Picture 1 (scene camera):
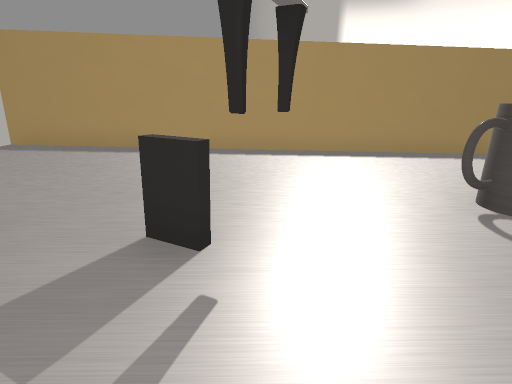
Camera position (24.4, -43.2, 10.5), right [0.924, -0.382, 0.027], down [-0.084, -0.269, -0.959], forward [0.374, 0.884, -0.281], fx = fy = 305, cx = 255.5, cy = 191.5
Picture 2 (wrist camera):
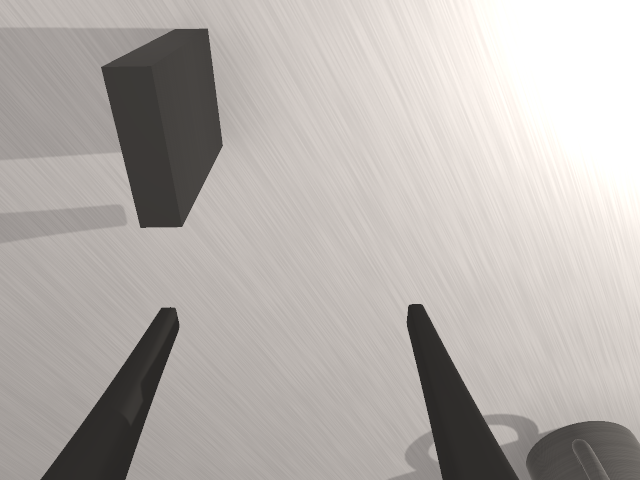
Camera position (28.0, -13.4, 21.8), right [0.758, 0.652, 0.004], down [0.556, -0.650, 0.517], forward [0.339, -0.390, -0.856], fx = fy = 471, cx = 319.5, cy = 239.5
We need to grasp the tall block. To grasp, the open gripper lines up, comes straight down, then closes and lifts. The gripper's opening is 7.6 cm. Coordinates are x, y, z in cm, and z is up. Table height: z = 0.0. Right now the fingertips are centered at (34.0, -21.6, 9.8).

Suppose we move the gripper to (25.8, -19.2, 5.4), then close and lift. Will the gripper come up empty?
No.

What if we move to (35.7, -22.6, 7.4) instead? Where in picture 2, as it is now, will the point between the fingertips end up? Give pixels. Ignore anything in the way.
(315, 313)

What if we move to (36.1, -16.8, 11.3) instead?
(459, 289)
